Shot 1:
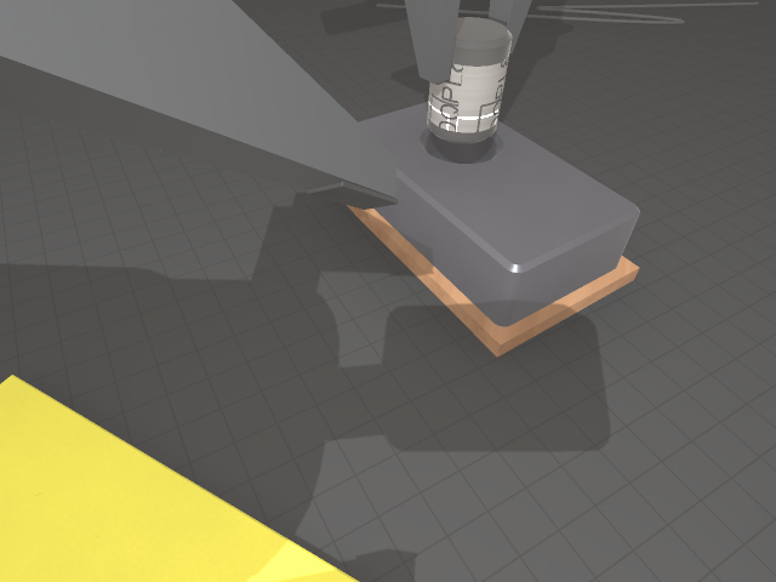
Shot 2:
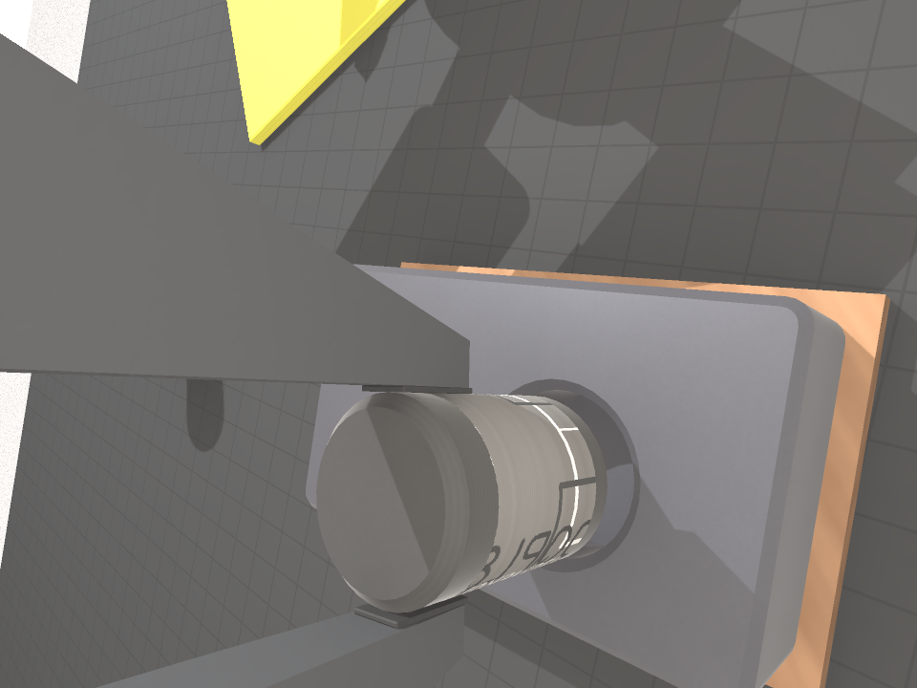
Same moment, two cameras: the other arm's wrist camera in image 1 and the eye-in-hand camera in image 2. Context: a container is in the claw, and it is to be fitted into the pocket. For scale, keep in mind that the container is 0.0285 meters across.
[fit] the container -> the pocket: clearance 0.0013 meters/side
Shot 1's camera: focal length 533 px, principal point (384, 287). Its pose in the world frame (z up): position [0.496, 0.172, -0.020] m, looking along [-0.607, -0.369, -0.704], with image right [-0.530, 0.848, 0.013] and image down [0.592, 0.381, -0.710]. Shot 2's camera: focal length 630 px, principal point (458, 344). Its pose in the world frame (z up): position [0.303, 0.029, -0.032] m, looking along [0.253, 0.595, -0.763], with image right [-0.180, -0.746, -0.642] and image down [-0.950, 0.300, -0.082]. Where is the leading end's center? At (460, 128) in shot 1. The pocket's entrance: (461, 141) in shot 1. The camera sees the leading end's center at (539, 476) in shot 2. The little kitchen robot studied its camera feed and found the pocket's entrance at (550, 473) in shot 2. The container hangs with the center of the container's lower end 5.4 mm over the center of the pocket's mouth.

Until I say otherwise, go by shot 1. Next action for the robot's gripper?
It's lined up and straight, so push it straight in.
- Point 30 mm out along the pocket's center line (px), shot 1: (470, 70)
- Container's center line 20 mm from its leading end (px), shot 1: (466, 81)
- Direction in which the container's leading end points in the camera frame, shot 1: [-0.02, 0.71, 0.70]
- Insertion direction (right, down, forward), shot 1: [-0.01, 0.71, 0.70]
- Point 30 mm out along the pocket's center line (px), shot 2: (443, 488)
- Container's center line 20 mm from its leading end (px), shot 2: (468, 487)
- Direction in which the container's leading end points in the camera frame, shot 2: [0.64, 0.08, 0.76]
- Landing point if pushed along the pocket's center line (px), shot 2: (555, 474)
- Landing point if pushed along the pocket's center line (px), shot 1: (459, 140)
